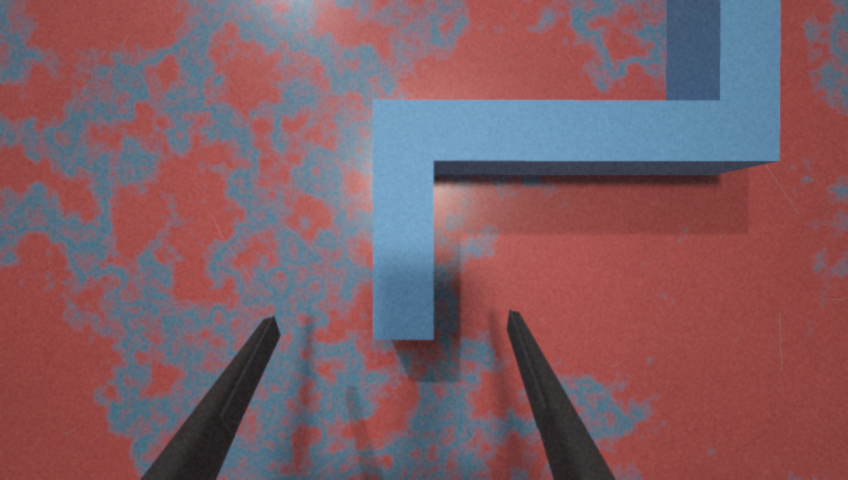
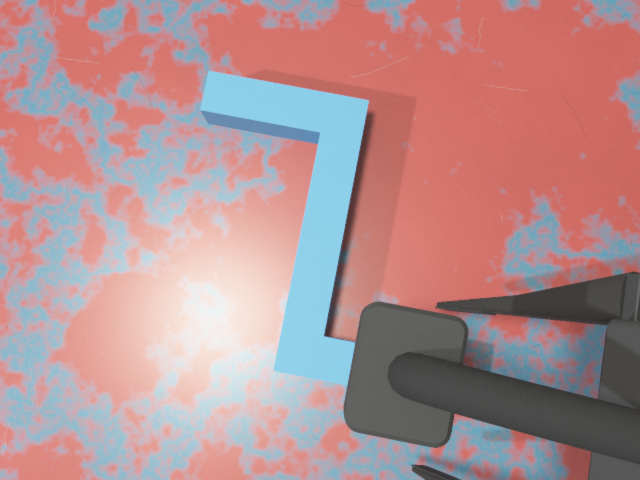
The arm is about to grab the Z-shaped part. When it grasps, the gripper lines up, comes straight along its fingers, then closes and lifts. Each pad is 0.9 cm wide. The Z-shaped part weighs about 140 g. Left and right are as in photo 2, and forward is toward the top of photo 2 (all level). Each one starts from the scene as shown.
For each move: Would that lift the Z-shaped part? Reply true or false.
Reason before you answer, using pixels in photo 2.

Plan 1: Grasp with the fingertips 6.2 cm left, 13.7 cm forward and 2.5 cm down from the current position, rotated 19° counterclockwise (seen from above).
Open fingertips: (291, 53) and (313, 187)
Their height above the table: 1.1 cm
Way in: a finger hits the Z-shaped part at (339, 178).
Answer: false

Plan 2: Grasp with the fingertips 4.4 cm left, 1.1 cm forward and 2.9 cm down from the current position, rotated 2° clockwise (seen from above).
Open fingertips: (323, 432) and (350, 289)
Their height above the table: 0.8 cm
Way in: clear.
The fingers overlap it by 2.4 cm from their tips.
Width at the pads: 2.0 cm
Once gripped, the pads press on it head-on.
Weight: about 140 g
Center of mass: (322, 236)
The pads can hold that.
Answer: true

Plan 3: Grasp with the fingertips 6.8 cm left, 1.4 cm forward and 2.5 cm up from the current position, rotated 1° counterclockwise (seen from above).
Open fingertips: (273, 442) and (298, 276)
Their height above the table: 6.1 cm
Way in: clear.
Between the pads: nothing. They close 6.4 cm to the side of it.
Answer: false

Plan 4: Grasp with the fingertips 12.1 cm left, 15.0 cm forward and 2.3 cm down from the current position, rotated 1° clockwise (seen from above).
Open fingertips: (178, 163) and (205, 30)
Their height above the table: 1.3 cm
Way in: clear.
The fingers overlap it by 1.7 cm from their tips.
Width at the pads: 2.0 cm
Once gripped, the pads press on it head-on.
Weight: about 140 g
Center of mass: (322, 236)
The pads can hold that.
Answer: true

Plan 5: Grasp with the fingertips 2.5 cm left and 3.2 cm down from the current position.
Open fingertips: (363, 454) and (385, 311)
Their height above the table: 0.4 cm
Way in: clear.
The fingers overlap it by 2.8 cm from their tips.
Width at the pads: 2.2 cm
Once gripped, the pads press on it head-on.
Weight: about 140 g
Center of mass: (322, 236)
The pads can hold that.
Answer: true

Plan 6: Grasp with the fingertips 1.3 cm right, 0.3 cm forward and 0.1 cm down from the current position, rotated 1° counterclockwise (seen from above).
Open fingertips: (446, 458) and (465, 303)
Their height above the table: 3.5 cm
Way in: clear.
Between the pads: nothing. They close 0.9 cm short of it.
Answer: false
